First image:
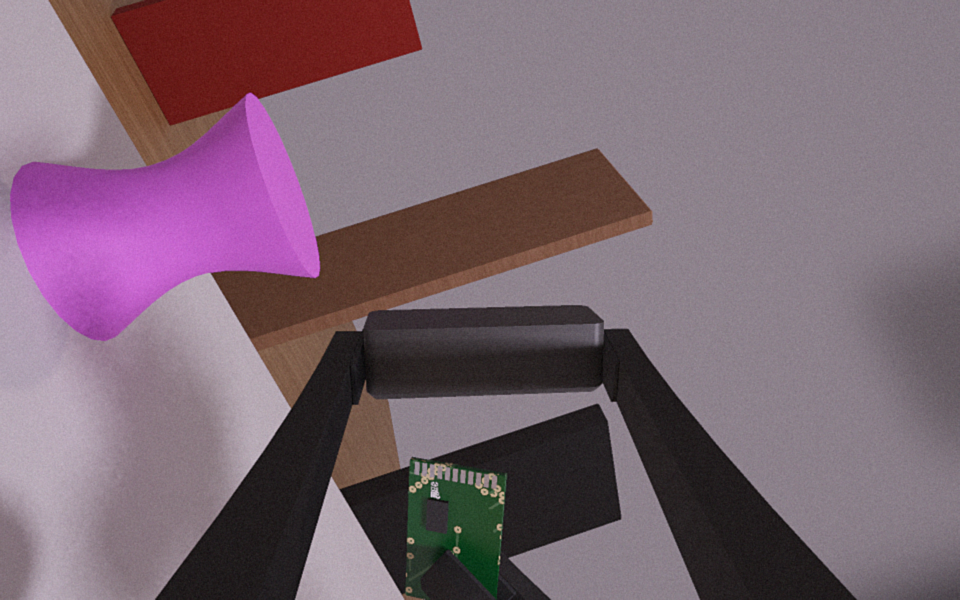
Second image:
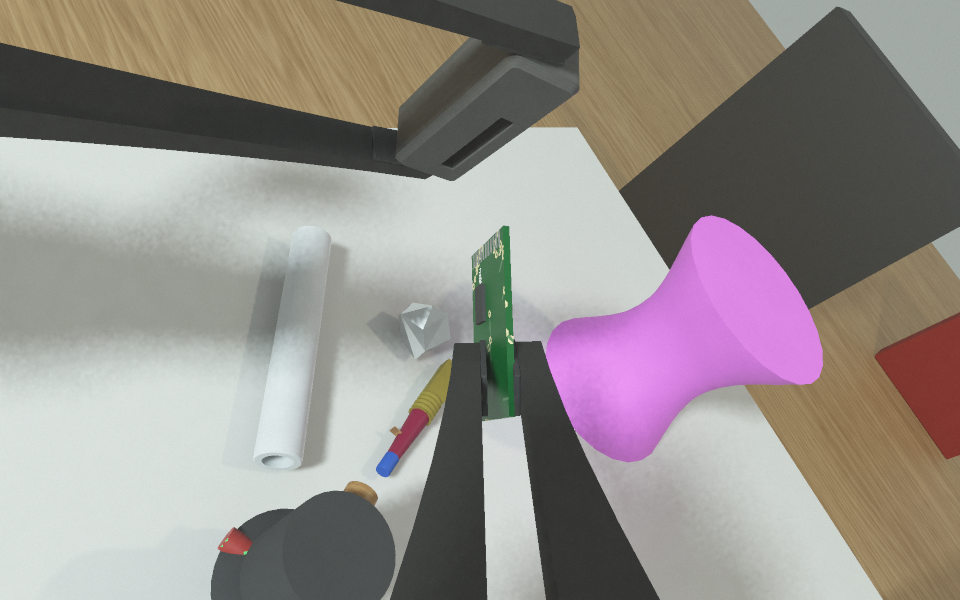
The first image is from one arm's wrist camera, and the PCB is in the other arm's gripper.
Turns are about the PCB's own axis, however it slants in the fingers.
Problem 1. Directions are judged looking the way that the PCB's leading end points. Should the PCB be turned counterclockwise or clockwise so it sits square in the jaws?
counterclockwise

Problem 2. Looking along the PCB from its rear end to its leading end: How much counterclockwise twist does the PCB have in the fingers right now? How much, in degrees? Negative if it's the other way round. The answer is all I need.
-17

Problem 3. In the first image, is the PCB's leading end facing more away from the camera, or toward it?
toward

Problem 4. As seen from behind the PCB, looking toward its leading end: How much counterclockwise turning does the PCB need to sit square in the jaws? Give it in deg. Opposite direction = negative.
17
